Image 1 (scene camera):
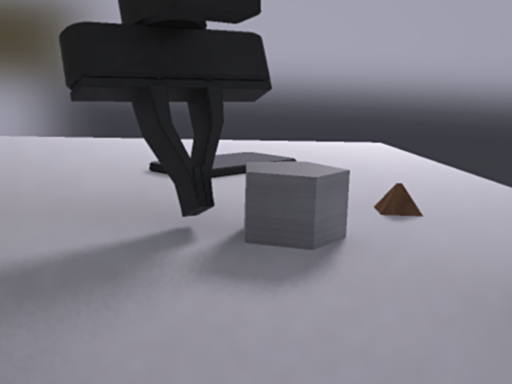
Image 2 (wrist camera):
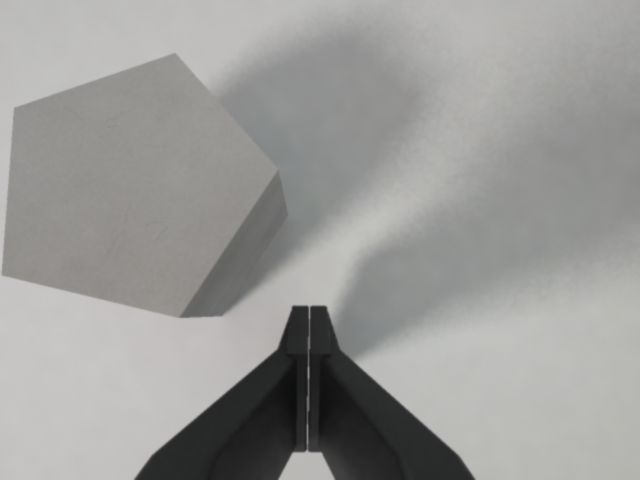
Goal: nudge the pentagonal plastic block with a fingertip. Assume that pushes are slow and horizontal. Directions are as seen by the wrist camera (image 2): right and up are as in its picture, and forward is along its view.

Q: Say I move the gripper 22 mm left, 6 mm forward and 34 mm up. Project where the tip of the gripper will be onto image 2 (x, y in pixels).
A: [235, 229]

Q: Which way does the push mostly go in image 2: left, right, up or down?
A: up

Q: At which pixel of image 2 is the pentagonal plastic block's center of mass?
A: [164, 204]

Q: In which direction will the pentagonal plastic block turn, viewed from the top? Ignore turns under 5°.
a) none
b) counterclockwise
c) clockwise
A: b

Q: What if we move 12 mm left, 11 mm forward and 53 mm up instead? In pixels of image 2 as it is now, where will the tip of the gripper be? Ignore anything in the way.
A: [271, 166]
